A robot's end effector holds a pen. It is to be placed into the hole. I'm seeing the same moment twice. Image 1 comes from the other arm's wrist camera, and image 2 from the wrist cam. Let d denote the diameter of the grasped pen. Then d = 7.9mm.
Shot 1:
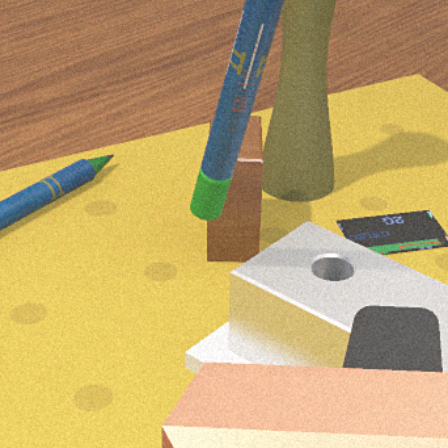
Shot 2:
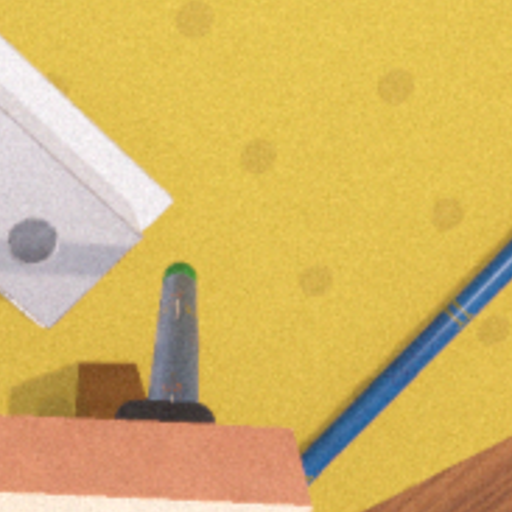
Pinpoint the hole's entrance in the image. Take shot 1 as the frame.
[332, 266]
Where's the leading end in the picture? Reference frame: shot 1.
[204, 212]
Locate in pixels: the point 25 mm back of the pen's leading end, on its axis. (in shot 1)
[226, 135]
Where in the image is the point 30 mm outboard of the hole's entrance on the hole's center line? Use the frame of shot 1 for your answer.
[342, 167]
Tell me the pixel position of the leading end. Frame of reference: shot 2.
[180, 277]
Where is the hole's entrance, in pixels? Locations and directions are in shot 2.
[33, 242]
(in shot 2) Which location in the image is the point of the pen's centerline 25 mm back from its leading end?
[178, 300]
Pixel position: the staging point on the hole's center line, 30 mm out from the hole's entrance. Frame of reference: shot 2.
[41, 292]
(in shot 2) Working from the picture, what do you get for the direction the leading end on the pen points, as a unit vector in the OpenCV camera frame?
[0.01, -0.18, 0.98]
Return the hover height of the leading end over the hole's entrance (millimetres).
14.9
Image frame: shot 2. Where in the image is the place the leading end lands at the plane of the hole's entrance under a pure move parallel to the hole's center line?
[170, 254]
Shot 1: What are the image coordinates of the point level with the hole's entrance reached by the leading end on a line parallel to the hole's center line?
[204, 261]
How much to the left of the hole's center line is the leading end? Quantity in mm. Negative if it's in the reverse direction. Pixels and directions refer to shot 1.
33.1
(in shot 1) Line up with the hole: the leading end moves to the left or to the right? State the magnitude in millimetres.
33.1 mm right
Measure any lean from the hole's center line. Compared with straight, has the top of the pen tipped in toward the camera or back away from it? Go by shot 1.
It has tipped 10.0 degrees in toward the camera.
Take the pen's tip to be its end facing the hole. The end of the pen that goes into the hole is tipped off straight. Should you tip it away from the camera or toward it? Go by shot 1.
toward
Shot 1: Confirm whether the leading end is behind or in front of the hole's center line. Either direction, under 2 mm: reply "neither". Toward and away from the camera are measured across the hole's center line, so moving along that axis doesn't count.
neither
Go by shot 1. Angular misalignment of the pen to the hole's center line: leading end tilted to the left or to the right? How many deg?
11.7° left
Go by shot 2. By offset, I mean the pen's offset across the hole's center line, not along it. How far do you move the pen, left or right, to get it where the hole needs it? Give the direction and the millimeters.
30.4 mm left
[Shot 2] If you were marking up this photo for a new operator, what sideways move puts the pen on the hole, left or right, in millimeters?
Left, 30.4 mm
